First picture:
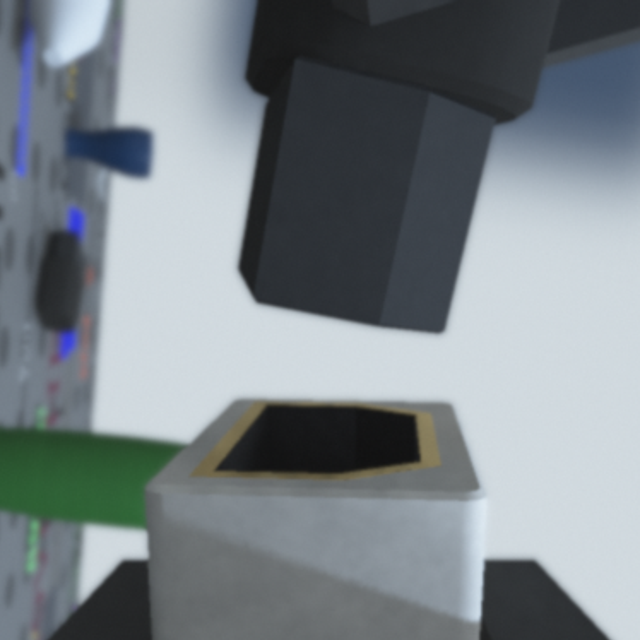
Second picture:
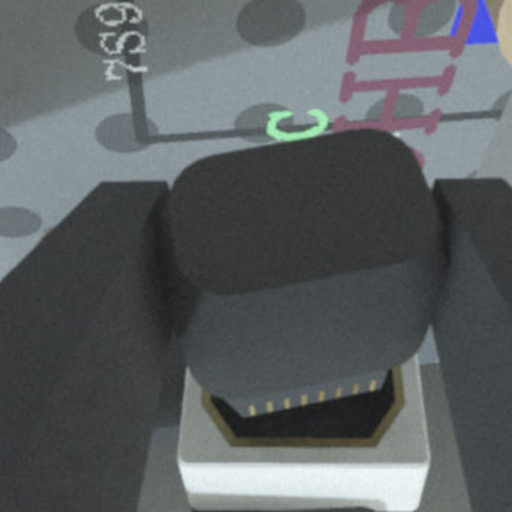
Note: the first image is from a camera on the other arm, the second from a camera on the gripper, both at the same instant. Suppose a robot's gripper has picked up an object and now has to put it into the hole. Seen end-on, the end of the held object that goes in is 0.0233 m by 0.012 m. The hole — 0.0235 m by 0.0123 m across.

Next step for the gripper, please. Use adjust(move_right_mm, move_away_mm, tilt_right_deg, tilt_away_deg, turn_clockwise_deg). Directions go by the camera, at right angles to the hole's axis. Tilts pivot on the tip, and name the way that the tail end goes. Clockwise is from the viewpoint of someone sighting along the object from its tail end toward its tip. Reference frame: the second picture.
adjust(0.1, -0.1, 0, 11, 12)
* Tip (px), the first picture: x=330, y=302
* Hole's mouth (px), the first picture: x=331, y=434
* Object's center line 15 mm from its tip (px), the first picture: x=378, y=63
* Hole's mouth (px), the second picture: x=302, y=392
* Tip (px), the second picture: x=301, y=354
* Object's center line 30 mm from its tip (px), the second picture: x=300, y=235
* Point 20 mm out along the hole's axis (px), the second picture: x=301, y=302
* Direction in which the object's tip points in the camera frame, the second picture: [0.03, 0.55, 0.83]
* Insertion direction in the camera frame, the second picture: [0.03, 0.70, 0.71]
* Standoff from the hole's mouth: 9 mm
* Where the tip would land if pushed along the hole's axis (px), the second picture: x=301, y=391
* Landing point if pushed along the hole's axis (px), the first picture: x=329, y=434
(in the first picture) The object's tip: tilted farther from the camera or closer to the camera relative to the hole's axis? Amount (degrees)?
Farther, 1°
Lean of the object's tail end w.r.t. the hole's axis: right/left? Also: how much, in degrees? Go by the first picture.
Right, 11°
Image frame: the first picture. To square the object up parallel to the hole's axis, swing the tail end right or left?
Left
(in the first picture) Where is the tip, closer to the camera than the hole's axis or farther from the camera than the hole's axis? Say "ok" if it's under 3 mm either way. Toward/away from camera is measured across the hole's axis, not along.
ok
